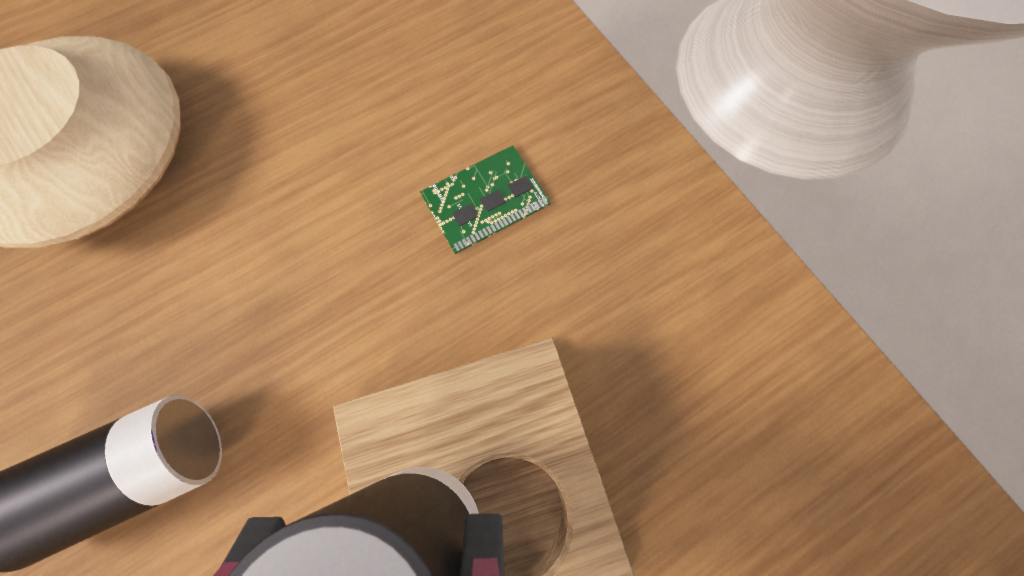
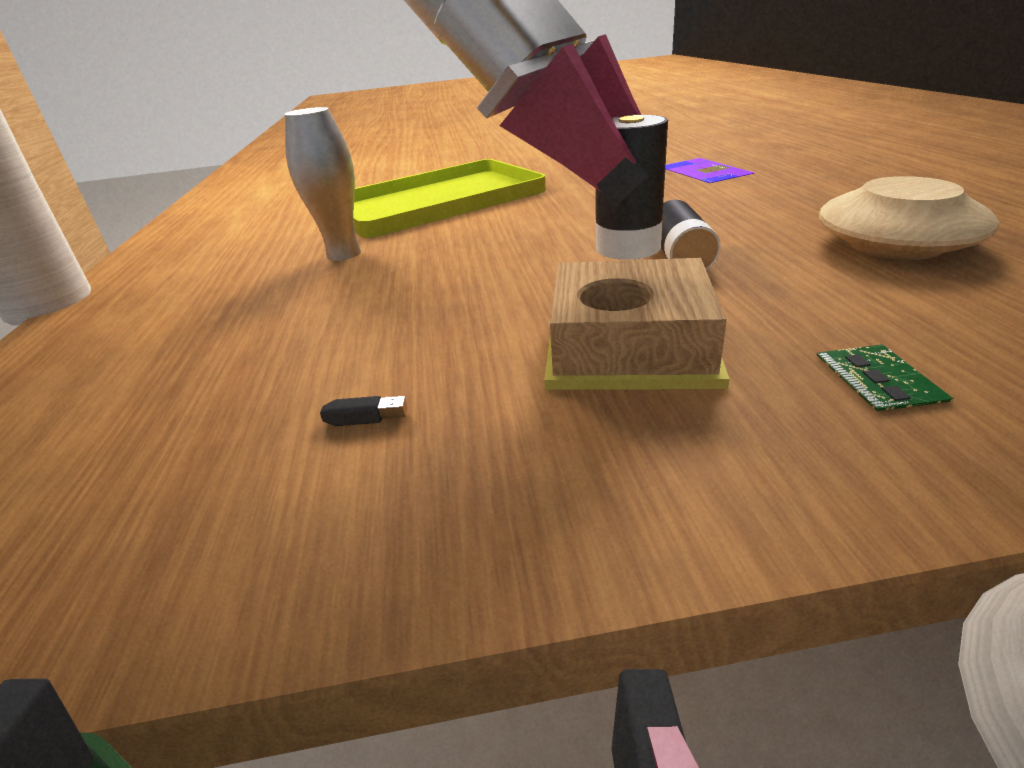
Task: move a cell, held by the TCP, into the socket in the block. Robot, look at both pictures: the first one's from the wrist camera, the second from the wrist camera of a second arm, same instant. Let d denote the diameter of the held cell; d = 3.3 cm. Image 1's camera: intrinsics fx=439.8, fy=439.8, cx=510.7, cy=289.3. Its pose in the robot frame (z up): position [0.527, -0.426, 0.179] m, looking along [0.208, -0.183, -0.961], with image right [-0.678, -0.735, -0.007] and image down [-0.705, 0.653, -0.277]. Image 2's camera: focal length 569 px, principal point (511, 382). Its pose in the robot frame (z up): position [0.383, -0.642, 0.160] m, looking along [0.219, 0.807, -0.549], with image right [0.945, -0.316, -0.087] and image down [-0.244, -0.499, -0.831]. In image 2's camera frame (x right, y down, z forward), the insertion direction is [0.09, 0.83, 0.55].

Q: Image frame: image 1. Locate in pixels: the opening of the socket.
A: (508, 521)
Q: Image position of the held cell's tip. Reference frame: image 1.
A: (418, 533)
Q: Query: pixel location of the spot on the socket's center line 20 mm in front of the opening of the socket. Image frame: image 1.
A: (507, 539)
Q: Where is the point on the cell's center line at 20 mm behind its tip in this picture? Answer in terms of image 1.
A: (400, 557)
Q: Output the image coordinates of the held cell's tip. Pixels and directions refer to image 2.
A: (628, 248)
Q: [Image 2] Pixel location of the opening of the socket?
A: (615, 293)
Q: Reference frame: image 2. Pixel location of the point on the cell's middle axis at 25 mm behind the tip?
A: (629, 199)
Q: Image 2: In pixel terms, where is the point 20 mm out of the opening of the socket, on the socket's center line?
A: (615, 255)
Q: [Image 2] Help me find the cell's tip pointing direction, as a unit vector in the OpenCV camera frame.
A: [0.09, 0.83, 0.55]
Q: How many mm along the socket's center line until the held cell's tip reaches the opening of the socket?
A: 15.2 mm
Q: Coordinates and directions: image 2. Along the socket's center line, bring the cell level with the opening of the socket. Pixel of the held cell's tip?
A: (627, 275)
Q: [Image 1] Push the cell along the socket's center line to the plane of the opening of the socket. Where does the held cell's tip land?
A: (429, 520)
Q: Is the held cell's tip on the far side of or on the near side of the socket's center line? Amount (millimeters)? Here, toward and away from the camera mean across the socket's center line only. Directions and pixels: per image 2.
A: 22.7 mm to the far side
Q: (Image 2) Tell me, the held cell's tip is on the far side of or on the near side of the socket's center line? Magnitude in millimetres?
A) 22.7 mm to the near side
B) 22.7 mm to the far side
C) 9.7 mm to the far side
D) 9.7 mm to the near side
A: B
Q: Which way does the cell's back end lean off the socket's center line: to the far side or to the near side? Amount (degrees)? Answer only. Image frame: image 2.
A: 0 deg
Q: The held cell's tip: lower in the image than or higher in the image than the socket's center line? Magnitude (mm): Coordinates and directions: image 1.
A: 0.1 mm higher
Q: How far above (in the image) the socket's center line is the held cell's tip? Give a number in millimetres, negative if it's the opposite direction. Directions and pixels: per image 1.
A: +0.1
